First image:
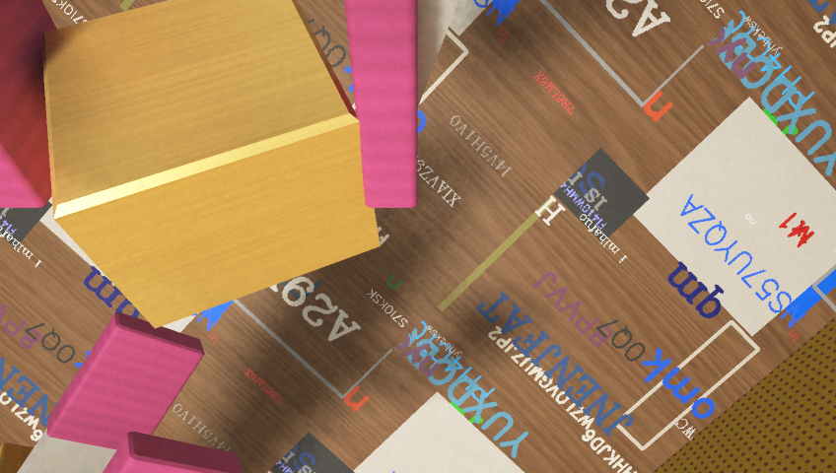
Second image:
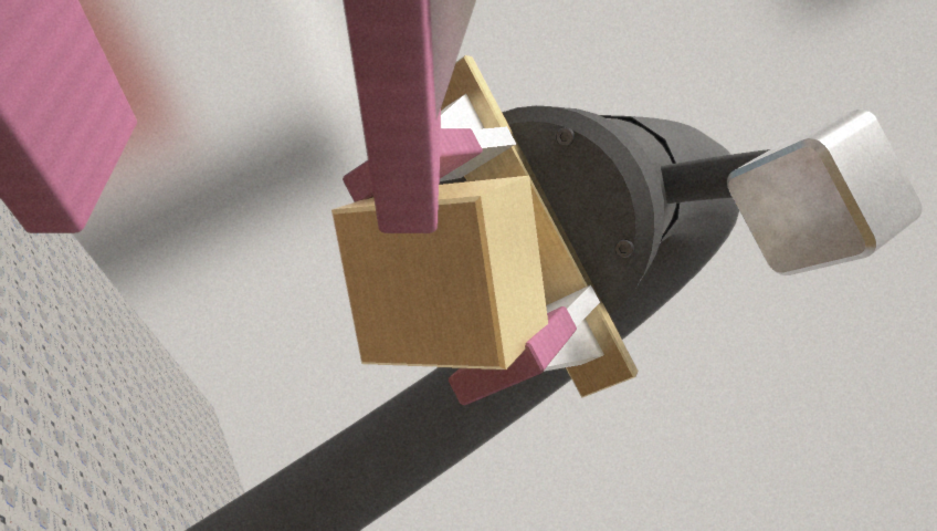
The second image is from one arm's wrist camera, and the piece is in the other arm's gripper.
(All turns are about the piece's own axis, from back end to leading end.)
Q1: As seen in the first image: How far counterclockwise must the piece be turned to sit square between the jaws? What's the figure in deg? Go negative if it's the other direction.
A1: -22.8
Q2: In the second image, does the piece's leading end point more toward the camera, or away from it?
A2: Toward
